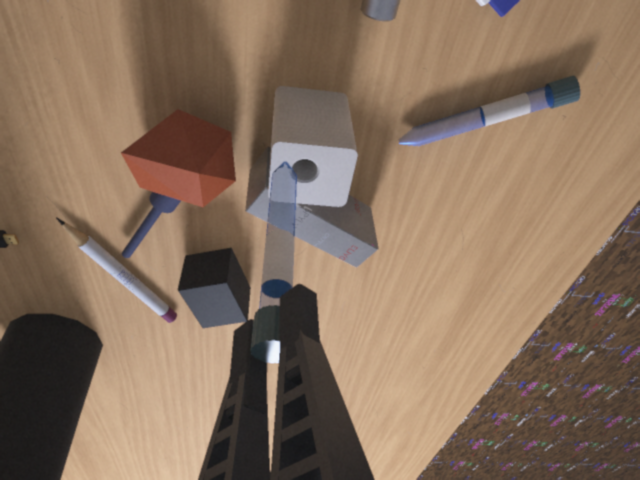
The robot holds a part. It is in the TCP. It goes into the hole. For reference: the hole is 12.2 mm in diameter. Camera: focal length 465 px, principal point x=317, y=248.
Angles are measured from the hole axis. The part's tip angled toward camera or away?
toward
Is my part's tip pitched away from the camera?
No.
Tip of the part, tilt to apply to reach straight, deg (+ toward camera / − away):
-2°
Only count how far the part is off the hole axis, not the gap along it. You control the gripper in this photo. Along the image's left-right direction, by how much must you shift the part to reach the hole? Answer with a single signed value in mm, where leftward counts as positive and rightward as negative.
-9 mm
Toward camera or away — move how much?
9 mm away from the camera.
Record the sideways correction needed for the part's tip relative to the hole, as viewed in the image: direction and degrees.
Left, 2°
